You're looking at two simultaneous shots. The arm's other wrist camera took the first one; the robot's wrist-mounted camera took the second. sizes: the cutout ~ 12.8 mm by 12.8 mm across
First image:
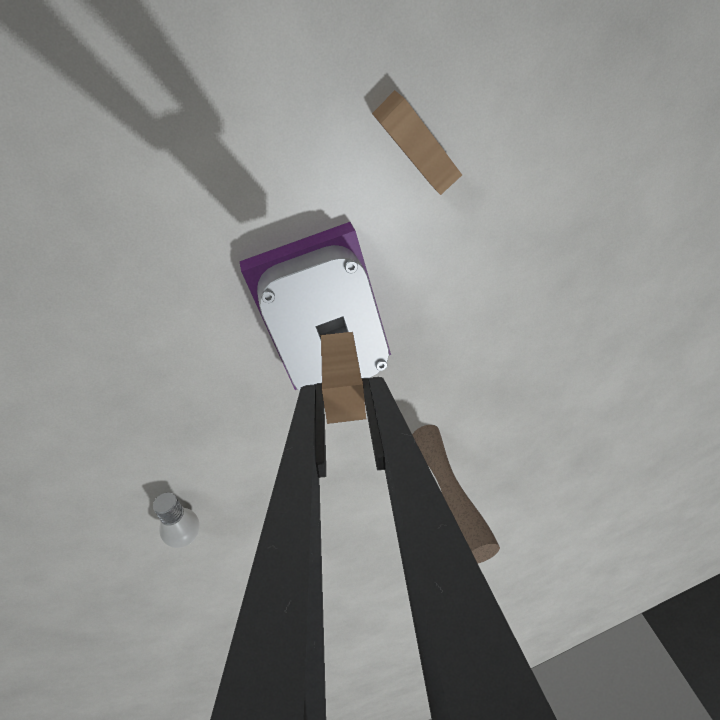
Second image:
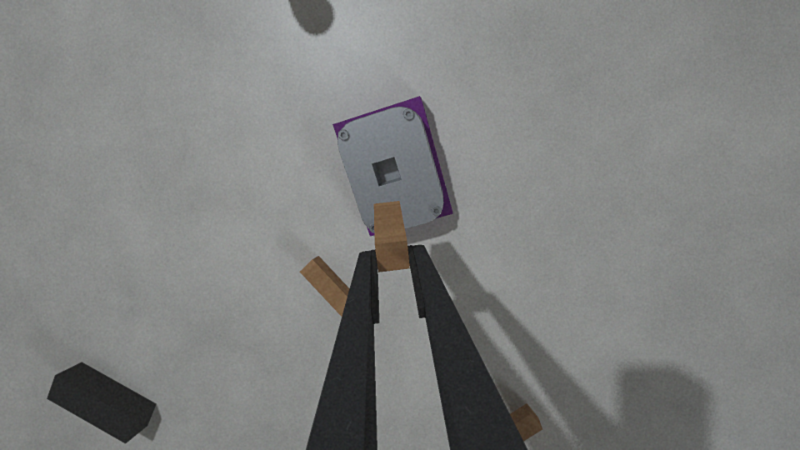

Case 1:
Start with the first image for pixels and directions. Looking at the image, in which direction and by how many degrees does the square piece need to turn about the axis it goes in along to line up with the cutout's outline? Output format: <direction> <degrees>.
counterclockwise 12

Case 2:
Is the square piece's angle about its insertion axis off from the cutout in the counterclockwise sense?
No.

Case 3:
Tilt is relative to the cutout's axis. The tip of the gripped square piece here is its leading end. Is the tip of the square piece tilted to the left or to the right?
The tip is tilted to the right.

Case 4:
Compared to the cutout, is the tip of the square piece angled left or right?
Right.

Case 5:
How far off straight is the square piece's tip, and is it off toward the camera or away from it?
11°, away from the camera

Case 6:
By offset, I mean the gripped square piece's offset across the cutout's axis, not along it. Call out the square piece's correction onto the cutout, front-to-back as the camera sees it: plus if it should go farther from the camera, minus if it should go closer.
+15.7 mm

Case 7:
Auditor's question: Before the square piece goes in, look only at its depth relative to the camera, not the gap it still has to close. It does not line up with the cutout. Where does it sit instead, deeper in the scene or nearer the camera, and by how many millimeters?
Nearer the camera, 15.7 mm
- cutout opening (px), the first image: [333, 333]
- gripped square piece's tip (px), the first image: [338, 348]
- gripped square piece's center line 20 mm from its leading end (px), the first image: [341, 372]
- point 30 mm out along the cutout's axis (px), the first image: [348, 371]
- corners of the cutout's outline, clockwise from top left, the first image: [315, 326], [343, 316], [351, 339], [324, 349]
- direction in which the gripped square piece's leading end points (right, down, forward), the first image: [-0.07, -0.40, 0.91]
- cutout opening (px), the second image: [386, 171]
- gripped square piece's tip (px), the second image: [388, 214]
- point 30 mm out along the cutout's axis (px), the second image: [378, 180]
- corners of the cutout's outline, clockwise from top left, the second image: [371, 163], [394, 157], [401, 179], [378, 186]
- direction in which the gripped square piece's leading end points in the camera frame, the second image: [-0.07, -0.40, 0.91]
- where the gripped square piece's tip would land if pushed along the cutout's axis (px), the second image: [395, 199]
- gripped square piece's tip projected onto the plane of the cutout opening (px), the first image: [321, 304]
